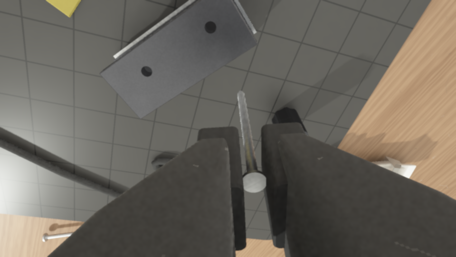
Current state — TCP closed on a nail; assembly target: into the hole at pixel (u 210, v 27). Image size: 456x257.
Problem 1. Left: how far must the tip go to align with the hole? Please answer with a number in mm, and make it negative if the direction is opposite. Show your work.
Tip at (240, 90), hole at (210, 27)
Gap along the axis ≈ 11.8 mm
Pushed straight in, it lands at (238, 80)
Its miss has a component of 27.0 px right
Scale that way ≈ 2.4 px/mm
Offset = 27.0 / 2.4 = 11.2 mm
Final answer: 11.2
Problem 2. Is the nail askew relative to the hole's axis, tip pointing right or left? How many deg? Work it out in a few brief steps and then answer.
Tip at (240, 90)
50 mm back along its center line: (251, 166)
If it were straight, that would be at (250, 166)
The difference has a component of 1.3 px right
At about 3.94 px/mm, that's 1.3 / 3.94 = 0.3 mm
Its tail end leans asin(0.3 / 50) = 0° that way
Final answer: 0°
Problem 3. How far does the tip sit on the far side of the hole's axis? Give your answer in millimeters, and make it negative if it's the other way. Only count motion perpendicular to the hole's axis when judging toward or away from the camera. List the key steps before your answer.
Tip at (240, 90), hole at (210, 27)
Gap along the axis ≈ 11.8 mm
Pushed straight in, it lands at (238, 80)
Its miss has a component of 53.2 px to the far side
Scale that way ≈ 2.38 px/mm
Offset = 53.2 / 2.38 = 22.4 mm
Final answer: 22.4
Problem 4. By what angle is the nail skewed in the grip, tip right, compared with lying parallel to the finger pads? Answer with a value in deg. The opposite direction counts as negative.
0
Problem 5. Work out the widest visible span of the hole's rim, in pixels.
12
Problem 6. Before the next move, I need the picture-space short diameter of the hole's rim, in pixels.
12
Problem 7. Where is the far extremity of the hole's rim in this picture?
(210, 33)
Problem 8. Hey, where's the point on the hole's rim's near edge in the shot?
(210, 21)
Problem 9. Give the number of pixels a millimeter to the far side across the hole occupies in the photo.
2.6
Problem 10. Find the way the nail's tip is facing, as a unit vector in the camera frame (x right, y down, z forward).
[-0.02, -0.50, 0.87]
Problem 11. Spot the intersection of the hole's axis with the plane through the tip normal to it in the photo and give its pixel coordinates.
(209, 33)
